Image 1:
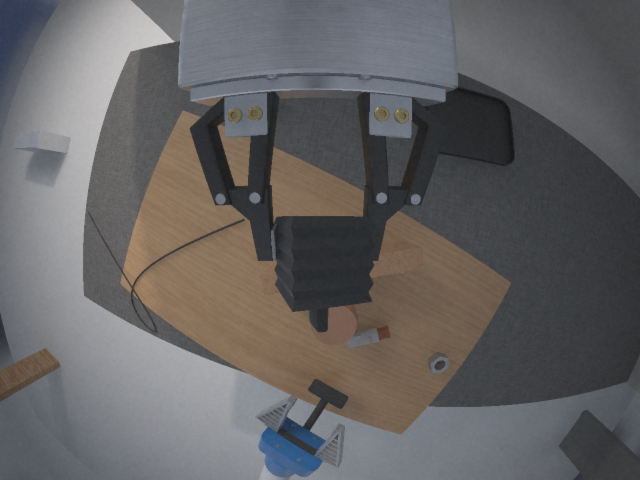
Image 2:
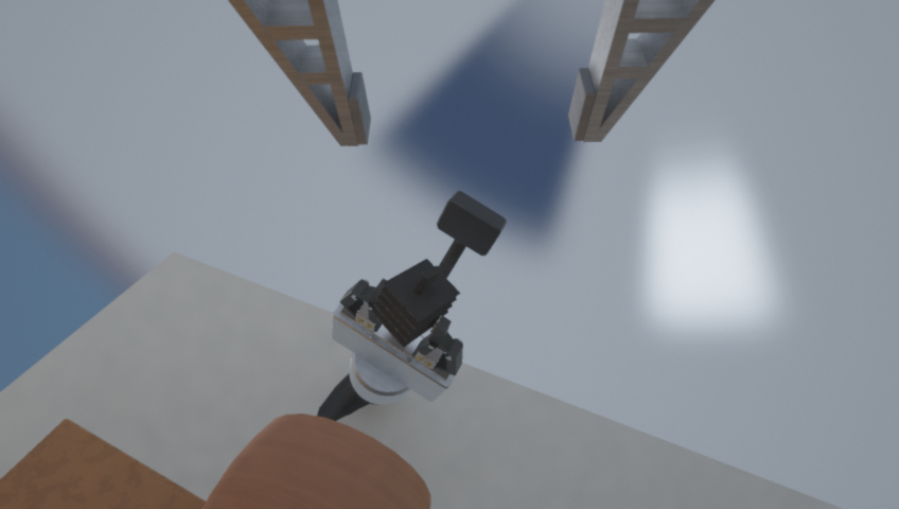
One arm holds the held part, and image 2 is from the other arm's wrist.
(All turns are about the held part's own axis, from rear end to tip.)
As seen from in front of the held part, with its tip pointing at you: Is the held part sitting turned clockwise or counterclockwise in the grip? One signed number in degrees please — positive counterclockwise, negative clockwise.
-18
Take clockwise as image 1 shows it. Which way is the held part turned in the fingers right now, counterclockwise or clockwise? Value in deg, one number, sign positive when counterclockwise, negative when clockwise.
+18
